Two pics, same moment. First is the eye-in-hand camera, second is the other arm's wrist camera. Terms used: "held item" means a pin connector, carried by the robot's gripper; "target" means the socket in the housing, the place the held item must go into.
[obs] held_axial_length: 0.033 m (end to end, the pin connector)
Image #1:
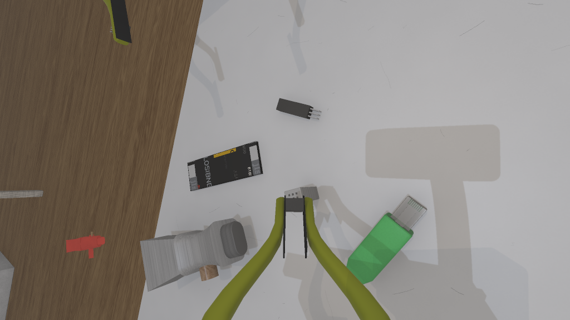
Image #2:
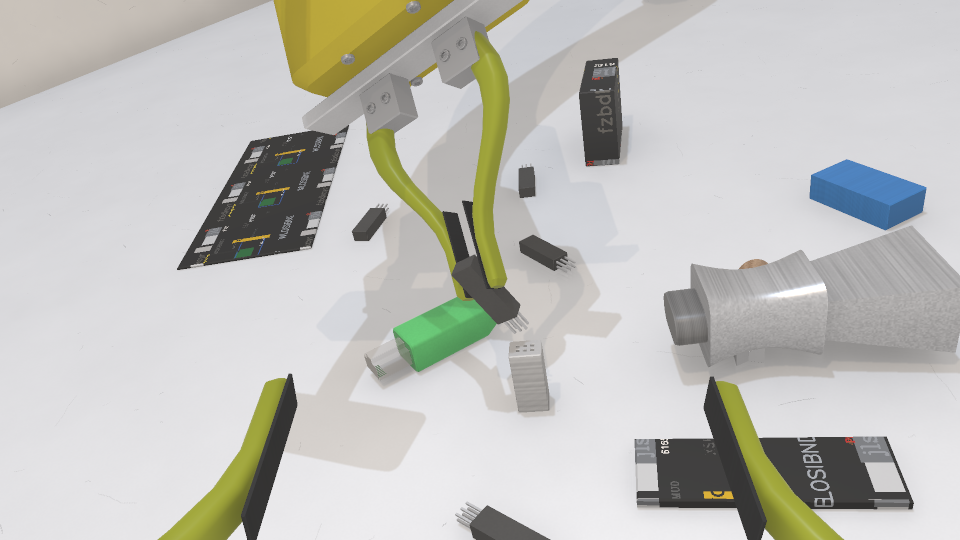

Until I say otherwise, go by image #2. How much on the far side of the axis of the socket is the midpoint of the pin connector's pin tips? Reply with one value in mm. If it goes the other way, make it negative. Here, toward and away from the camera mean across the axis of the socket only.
+6.3
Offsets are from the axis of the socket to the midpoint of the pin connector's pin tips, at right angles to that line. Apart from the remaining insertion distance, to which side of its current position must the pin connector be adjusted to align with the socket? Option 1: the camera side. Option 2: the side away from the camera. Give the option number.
1
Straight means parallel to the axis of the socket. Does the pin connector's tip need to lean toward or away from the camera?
It needs to lean away from the camera.
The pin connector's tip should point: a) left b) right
a
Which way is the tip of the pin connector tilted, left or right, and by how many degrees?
Right, 29 degrees
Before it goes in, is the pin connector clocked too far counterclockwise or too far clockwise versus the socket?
clockwise
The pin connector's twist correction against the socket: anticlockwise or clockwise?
The twist correction is anticlockwise.
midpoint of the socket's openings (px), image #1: (293, 196)
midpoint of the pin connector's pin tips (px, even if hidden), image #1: (293, 207)
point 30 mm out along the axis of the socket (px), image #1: (265, 199)
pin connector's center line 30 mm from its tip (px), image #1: (294, 204)
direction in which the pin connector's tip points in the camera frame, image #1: [0.02, 0.21, 0.98]
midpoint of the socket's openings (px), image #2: (524, 347)
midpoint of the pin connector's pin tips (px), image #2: (521, 328)
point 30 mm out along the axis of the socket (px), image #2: (513, 275)
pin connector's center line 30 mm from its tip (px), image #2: (468, 270)
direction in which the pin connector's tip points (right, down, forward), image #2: [0.62, 0.68, 0.39]
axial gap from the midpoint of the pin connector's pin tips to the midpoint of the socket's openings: 3.8 mm
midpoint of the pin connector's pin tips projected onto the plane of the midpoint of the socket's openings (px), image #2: (523, 336)
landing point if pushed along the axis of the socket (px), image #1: (296, 206)
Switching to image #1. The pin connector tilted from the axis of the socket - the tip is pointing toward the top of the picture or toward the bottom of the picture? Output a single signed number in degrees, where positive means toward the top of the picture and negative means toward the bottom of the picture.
-3
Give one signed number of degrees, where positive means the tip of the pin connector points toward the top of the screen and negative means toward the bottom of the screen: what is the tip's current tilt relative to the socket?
-3
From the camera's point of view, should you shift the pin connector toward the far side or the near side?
The far side
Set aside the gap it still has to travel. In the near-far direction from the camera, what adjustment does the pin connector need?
Move it farther from the camera.
